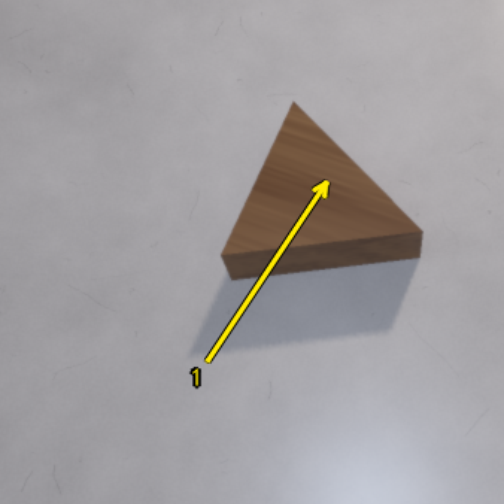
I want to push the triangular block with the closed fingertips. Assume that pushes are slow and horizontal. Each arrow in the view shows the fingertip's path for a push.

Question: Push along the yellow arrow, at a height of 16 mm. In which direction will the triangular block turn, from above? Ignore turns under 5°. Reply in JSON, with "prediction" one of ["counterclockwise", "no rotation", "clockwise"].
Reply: {"prediction": "clockwise"}
